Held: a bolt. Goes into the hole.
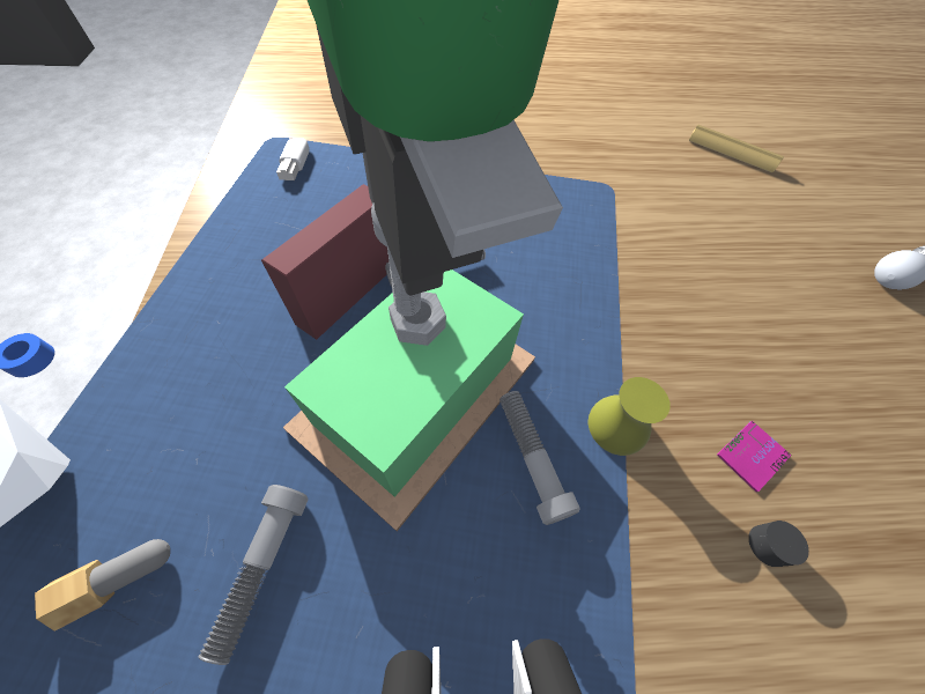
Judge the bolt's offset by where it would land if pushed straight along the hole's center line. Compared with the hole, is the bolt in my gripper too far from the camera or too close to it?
It's too far from the camera.
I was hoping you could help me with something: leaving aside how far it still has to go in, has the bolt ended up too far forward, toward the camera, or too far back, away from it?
back
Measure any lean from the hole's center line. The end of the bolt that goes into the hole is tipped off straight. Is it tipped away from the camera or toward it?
away
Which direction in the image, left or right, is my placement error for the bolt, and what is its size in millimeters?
Left, 4 mm
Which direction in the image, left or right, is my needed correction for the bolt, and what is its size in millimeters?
Right, 4 mm
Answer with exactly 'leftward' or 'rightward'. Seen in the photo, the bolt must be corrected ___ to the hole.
rightward
